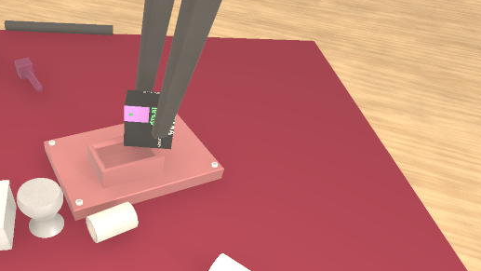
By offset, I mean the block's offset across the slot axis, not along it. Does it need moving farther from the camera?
No.
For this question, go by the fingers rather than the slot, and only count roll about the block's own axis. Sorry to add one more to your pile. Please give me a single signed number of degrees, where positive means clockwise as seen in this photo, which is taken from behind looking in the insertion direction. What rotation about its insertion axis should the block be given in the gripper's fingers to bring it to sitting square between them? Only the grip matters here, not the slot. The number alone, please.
-26.8
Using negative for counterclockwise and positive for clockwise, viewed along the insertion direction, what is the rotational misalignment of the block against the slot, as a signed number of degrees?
+27.8°
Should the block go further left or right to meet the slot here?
left
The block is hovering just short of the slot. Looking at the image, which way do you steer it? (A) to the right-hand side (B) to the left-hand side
B
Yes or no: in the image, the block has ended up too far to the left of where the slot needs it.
No
